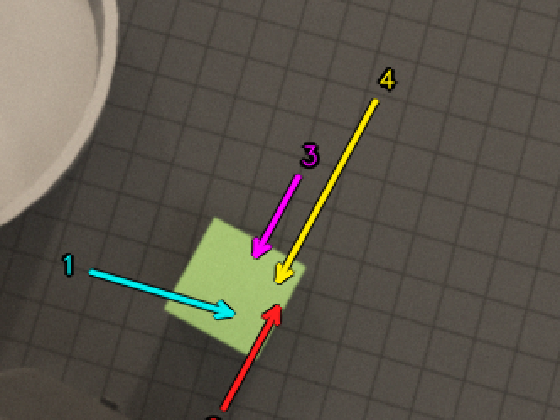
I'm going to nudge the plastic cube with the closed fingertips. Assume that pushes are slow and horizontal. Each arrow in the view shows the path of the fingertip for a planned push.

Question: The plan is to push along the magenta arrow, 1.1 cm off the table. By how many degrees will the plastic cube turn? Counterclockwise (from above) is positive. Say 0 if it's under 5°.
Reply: 0
